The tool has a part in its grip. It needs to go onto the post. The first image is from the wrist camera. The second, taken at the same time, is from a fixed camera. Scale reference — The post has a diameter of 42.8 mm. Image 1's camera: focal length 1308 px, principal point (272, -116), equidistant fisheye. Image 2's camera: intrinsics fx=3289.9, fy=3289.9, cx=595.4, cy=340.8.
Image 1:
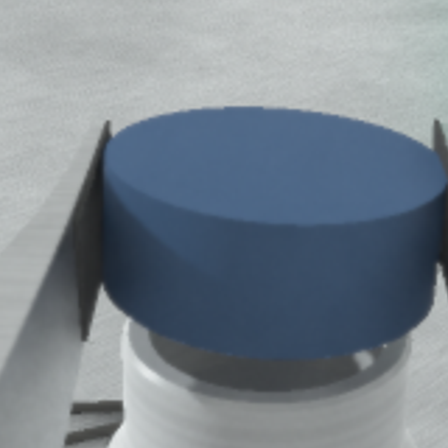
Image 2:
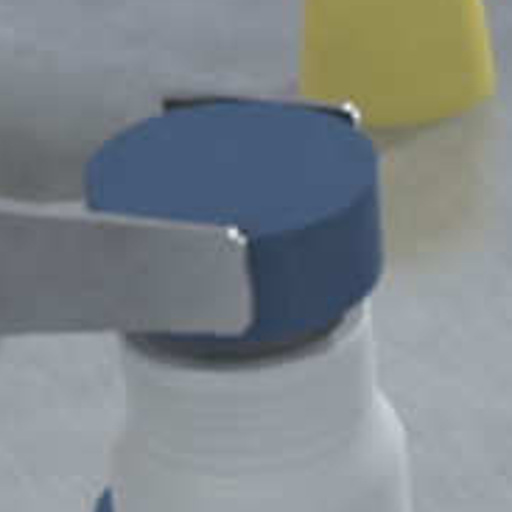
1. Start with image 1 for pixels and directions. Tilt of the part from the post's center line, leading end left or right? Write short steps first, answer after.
Leading end at (268, 282)
10 mm back along its center line: (272, 219)
If it were straight, that would be at (269, 220)
The difference has a component of 3.2 px right
At about 7.04 px/mm, that's 3.2 / 7.04 = 0.5 mm
Its back end leans asin(0.5 / 10) = 3° that way, so its leading end points left
Final answer: left
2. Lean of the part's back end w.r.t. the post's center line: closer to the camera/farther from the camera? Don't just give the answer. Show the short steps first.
Leading end at (268, 282)
10 mm back along its center line: (272, 219)
If it were straight, that would be at (269, 220)
The difference has a component of 1.2 px farther from the camera
At about 2.9 px/mm, that's 1.2 / 2.9 = 0.4 mm
Its back end leans asin(0.4 / 10) = 2° that way, so its leading end points closer to the camera
Final answer: farther
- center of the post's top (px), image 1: (267, 329)
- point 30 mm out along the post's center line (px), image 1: (272, 142)
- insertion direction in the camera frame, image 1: [-0.02, 0.98, 0.17]
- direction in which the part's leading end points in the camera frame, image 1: [-0.07, 0.99, 0.13]
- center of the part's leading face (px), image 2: (238, 270)
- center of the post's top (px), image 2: (243, 313)
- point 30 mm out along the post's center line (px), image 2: (227, 151)
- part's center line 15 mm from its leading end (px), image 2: (232, 191)
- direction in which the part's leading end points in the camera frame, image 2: [0.01, 0.86, 0.52]
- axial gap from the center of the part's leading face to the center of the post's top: 8.1 mm
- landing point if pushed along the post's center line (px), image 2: (243, 313)
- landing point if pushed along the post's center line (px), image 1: (266, 330)
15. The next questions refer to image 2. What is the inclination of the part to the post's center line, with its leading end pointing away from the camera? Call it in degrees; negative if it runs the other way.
3
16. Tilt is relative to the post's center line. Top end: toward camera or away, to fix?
away
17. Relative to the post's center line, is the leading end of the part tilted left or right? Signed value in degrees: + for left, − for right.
1
